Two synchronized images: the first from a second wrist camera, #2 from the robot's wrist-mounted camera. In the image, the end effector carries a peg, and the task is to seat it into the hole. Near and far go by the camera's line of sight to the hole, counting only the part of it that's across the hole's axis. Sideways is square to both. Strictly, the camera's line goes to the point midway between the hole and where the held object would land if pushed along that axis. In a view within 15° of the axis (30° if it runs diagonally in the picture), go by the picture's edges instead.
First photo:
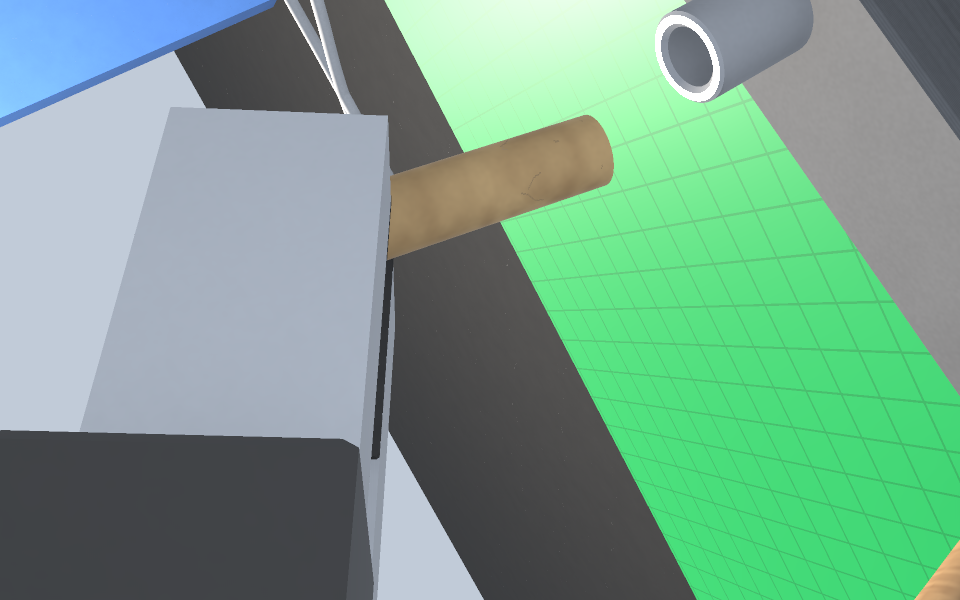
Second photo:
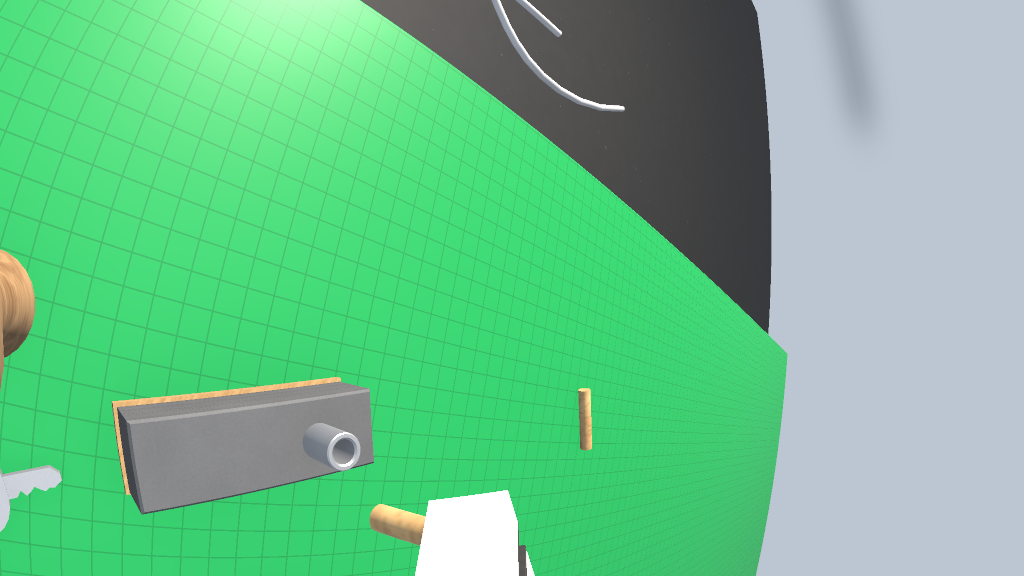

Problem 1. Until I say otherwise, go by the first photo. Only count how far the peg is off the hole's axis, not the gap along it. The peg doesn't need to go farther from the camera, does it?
Yes, it does.

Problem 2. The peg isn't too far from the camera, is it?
No, it isn't.

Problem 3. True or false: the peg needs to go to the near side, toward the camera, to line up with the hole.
False

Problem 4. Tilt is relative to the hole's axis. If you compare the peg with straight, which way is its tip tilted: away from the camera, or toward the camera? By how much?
Toward the camera, 3 degrees

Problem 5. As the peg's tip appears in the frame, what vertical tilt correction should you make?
Tip tilted up

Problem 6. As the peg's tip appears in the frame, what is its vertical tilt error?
Tip tilted down

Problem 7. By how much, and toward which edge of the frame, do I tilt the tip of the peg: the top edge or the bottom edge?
10° toward the top edge
